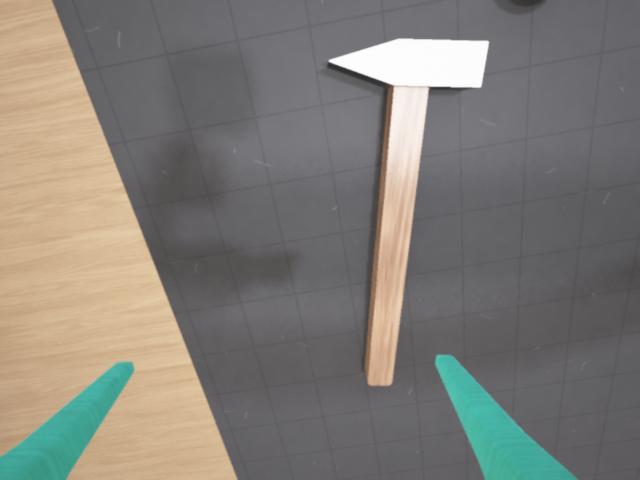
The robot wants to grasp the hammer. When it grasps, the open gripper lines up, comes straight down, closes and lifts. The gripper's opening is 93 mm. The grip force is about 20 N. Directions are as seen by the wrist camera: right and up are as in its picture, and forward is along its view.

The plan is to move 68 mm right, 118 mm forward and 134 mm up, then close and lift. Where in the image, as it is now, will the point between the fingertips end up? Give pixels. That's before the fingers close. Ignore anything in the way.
(405, 98)

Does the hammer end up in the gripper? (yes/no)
yes

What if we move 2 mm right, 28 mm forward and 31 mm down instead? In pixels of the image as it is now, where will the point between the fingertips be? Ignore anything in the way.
(297, 416)

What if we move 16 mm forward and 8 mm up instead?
(290, 323)

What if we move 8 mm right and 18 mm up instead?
(311, 305)

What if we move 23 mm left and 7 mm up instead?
(210, 339)

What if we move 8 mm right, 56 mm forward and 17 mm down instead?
(315, 353)

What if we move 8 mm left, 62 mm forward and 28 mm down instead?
(282, 371)

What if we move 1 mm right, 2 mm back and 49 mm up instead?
(289, 202)

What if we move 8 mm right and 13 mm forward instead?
(312, 349)
